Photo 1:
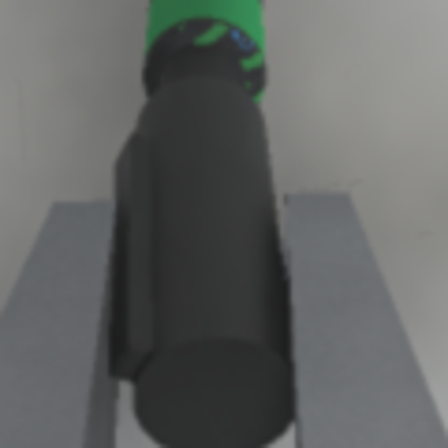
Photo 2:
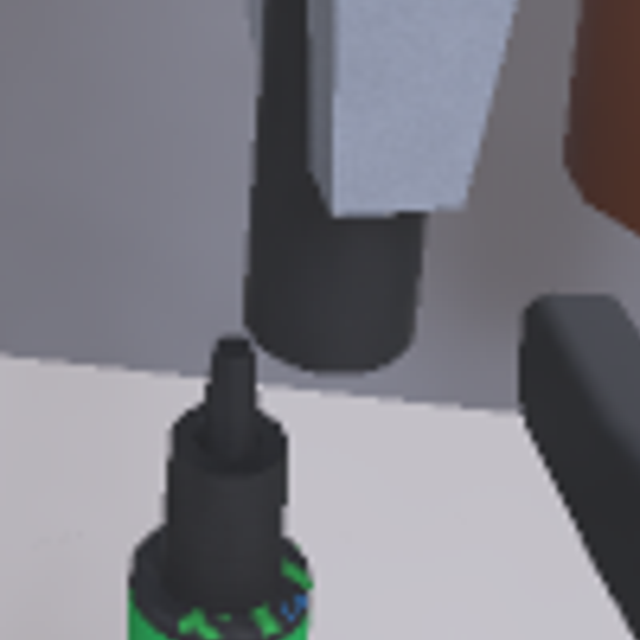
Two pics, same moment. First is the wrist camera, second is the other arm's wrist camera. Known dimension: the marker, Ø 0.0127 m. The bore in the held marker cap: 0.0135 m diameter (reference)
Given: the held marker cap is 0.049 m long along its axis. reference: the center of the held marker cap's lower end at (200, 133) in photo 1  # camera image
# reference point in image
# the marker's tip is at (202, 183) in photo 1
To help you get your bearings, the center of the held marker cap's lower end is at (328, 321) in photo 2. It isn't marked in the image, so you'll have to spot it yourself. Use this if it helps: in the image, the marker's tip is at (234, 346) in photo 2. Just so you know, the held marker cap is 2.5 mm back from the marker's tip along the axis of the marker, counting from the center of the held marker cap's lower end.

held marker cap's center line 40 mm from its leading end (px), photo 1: (213, 340)
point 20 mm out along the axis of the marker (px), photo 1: (200, 276)
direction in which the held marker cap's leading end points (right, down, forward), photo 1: [-0.06, -0.66, 0.75]
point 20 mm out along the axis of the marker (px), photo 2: (244, 165)
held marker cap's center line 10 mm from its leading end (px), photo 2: (336, 234)
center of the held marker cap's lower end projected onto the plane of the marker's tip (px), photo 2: (326, 342)
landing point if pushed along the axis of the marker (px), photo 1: (201, 123)
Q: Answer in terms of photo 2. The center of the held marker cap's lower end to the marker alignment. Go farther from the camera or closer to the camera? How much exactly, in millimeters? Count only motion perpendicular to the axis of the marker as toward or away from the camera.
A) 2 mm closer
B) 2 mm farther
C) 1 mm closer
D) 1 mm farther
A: A
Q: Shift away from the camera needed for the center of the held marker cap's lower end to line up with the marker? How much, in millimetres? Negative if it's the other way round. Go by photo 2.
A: -2
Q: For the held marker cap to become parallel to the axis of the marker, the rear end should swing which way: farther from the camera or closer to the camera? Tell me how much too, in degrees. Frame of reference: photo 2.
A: farther, 3°
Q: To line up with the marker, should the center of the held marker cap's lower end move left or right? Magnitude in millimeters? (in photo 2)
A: left, 9 mm
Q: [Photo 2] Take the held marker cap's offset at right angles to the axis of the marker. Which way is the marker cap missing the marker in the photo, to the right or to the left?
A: It's missing it to the right.
